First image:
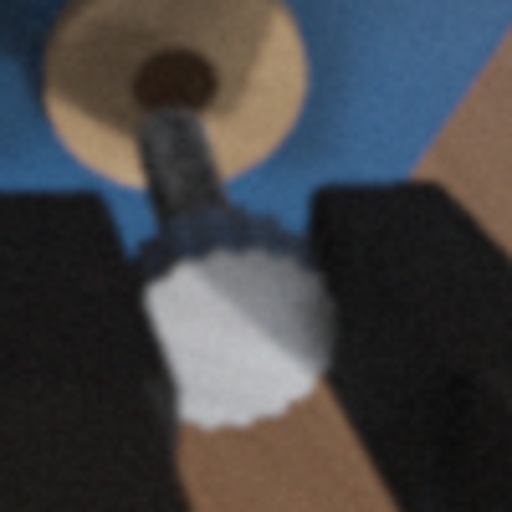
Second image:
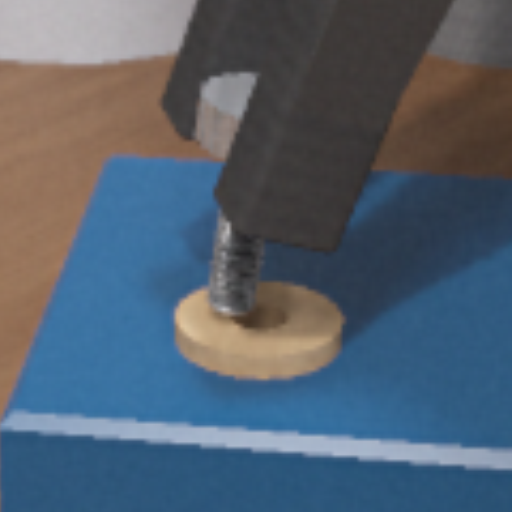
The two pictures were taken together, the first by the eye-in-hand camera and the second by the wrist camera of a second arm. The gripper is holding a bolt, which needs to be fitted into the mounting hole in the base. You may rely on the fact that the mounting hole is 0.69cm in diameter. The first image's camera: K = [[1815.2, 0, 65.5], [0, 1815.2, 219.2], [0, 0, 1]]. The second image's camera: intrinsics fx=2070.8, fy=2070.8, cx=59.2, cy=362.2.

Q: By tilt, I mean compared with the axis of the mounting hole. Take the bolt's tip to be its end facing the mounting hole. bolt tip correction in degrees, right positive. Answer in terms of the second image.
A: 6
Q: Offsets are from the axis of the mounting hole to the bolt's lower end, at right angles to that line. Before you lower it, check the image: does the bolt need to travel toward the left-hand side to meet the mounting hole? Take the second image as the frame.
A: No
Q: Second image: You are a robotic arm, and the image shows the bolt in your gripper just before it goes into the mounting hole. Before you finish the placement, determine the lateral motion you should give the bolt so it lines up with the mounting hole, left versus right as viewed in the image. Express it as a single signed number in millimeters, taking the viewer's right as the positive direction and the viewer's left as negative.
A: +3.5 mm
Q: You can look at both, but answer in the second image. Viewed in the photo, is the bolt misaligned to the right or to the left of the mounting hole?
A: Left
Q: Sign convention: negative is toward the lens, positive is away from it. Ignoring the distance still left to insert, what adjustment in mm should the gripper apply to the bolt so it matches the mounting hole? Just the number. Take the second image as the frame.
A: 0.8
